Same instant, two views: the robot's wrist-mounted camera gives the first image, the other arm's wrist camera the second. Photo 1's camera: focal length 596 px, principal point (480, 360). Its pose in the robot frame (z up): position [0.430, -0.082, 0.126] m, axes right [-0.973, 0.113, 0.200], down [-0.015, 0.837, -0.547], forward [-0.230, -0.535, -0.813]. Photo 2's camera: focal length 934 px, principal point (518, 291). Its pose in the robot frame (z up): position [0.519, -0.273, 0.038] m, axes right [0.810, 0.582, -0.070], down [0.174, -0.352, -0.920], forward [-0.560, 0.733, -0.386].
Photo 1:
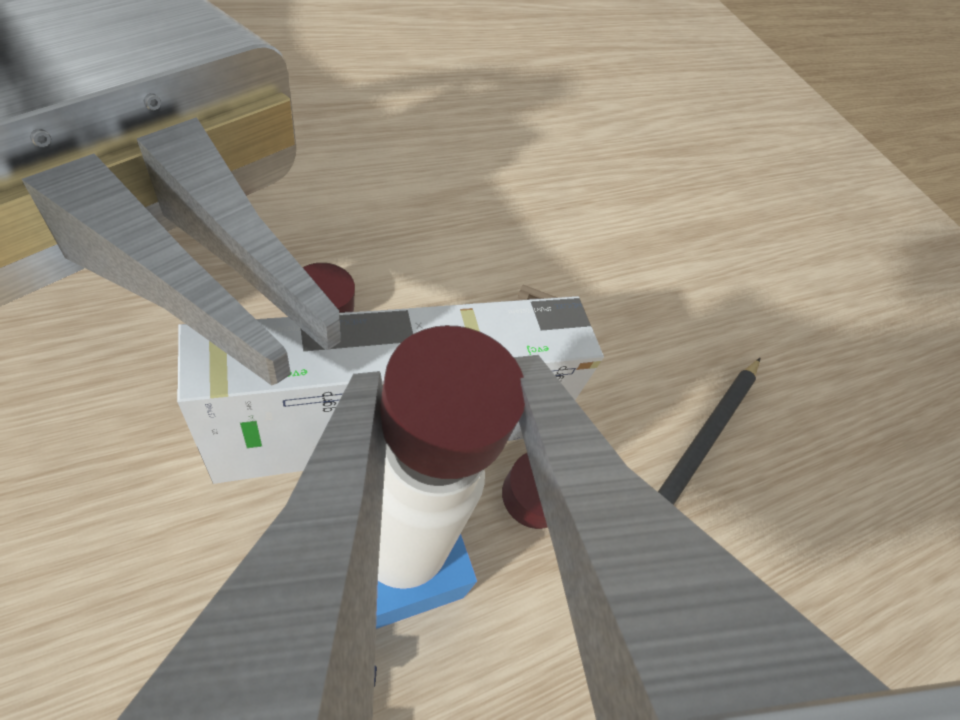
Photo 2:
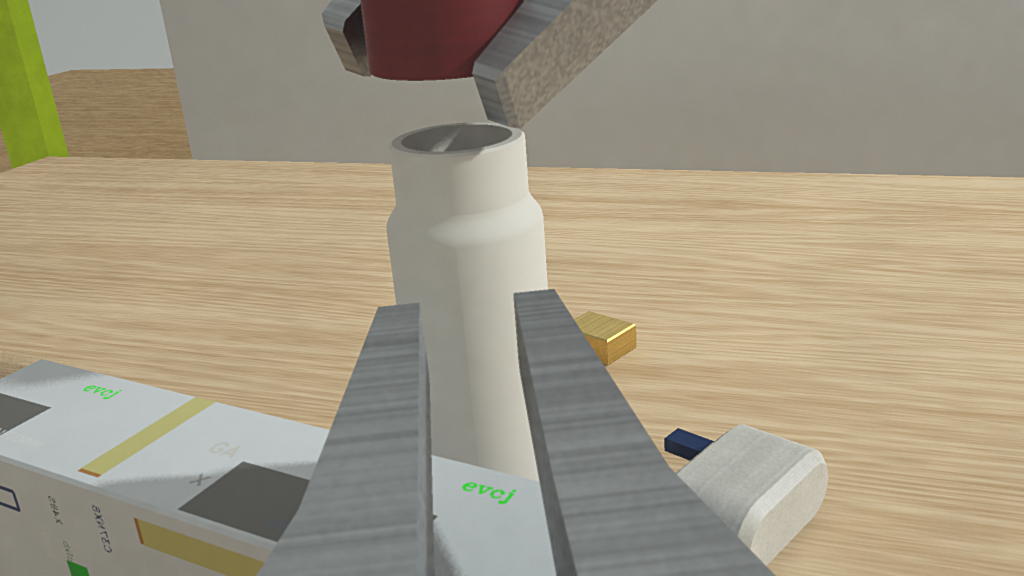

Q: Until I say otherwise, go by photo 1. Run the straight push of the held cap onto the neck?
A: Yes. It's lined up and straight, so guide it straight on.
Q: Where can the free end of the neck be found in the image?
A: (436, 444)
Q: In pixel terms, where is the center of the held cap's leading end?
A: (445, 418)
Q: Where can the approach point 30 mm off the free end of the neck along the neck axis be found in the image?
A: (458, 378)
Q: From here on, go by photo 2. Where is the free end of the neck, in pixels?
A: (456, 137)
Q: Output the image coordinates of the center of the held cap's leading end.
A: (449, 66)
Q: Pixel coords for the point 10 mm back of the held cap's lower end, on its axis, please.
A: (443, 9)
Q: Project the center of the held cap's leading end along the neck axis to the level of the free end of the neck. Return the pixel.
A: (456, 137)
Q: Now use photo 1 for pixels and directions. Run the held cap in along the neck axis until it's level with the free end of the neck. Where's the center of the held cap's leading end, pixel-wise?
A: (437, 443)
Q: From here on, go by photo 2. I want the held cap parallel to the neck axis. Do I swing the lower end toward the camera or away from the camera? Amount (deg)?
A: 0 degrees
